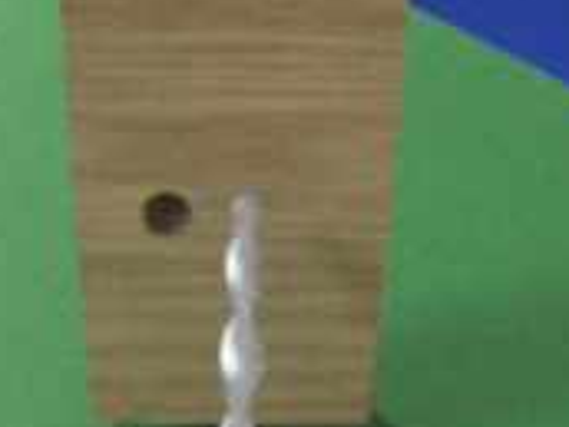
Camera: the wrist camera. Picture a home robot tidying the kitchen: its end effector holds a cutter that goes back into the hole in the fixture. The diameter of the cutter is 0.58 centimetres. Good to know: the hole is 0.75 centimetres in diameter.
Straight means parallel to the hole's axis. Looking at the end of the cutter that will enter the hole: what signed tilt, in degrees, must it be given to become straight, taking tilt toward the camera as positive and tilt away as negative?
-19°

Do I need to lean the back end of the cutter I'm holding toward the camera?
Yes.

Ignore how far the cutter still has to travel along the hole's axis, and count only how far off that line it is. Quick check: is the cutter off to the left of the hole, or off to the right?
It's off to the right.

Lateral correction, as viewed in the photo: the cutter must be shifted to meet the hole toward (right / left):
Left

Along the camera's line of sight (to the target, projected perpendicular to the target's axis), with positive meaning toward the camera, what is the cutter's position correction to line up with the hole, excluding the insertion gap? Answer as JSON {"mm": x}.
{"mm": -5.3}

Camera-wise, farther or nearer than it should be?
Nearer
